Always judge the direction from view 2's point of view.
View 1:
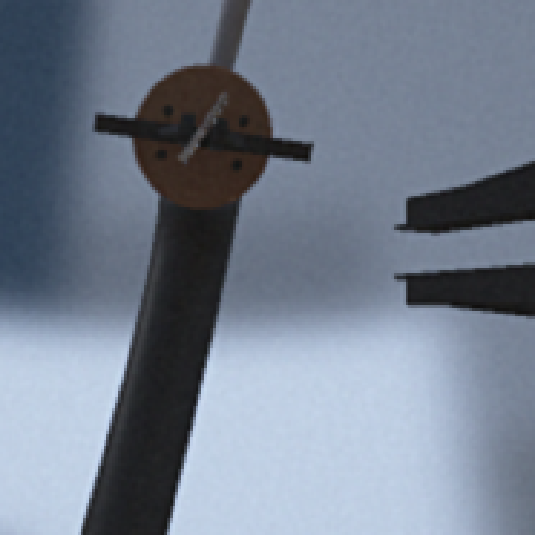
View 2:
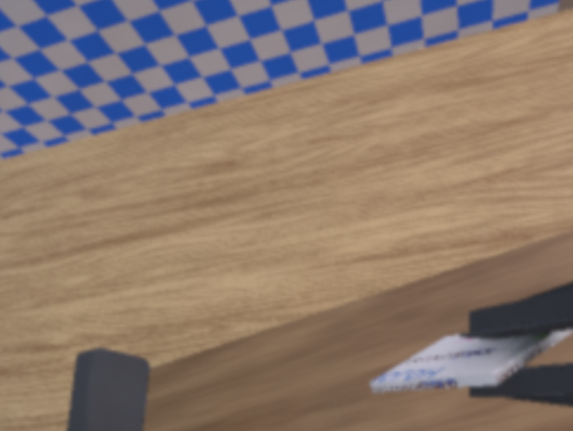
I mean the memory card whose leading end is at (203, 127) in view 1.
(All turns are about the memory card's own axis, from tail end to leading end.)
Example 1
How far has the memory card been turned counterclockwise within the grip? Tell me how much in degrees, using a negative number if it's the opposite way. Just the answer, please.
27
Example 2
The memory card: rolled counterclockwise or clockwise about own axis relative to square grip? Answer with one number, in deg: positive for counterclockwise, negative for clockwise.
27
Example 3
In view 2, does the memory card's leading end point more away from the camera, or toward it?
away
